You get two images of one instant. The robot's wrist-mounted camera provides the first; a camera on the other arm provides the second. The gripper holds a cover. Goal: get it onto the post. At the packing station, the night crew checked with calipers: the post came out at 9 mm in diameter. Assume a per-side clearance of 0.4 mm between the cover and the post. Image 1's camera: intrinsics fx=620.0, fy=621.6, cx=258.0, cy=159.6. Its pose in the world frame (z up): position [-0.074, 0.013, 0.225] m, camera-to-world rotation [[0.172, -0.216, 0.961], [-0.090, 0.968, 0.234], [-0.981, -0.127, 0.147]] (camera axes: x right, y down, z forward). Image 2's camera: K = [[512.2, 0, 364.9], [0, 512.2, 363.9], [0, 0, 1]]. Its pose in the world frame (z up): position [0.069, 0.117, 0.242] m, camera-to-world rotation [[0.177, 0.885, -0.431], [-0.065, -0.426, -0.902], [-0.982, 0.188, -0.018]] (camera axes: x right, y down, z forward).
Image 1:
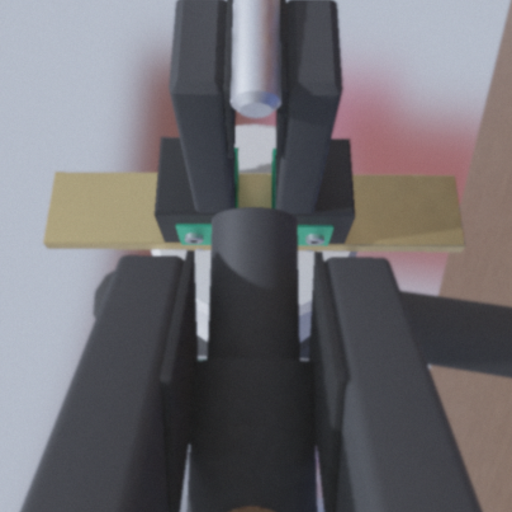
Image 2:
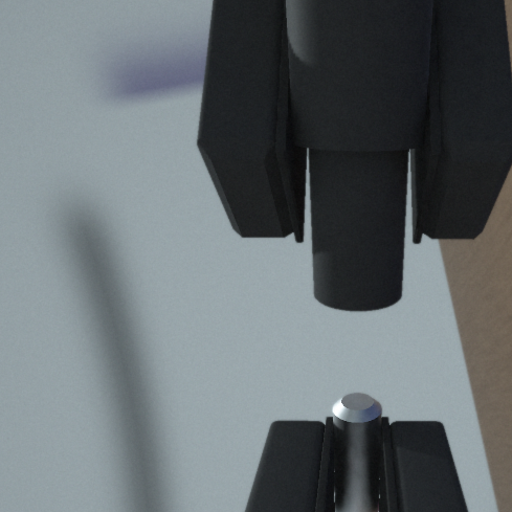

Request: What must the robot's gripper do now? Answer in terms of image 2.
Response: It's lined up and straight, so guide it straight on.
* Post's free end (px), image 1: (255, 110)
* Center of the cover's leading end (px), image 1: (254, 219)
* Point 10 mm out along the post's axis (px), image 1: (255, 162)
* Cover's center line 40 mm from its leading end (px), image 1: (252, 491)
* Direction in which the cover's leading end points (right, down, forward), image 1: [0.01, -0.92, 0.38]
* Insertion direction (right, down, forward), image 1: [0.01, -0.92, 0.38]
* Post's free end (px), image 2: (357, 401)
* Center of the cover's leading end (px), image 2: (358, 295)
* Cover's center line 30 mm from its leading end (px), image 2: (359, 84)
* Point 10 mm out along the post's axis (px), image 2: (357, 352)
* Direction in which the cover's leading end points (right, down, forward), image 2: [-0.01, 0.88, 0.48]
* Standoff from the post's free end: 20 mm
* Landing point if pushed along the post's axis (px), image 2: (357, 400)
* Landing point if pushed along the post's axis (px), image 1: (255, 110)
